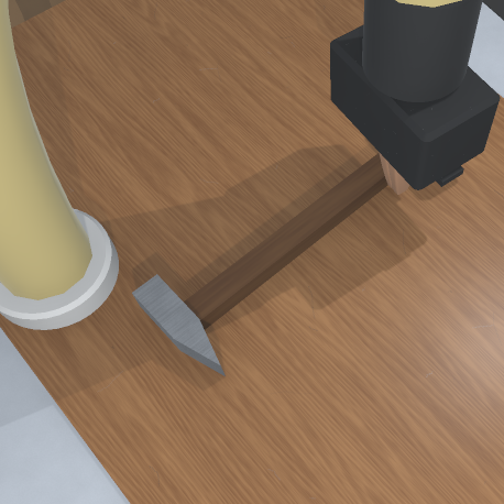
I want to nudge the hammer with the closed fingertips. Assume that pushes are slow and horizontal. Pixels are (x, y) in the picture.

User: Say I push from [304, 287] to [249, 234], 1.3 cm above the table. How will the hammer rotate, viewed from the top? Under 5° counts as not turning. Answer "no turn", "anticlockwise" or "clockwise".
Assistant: anticlockwise
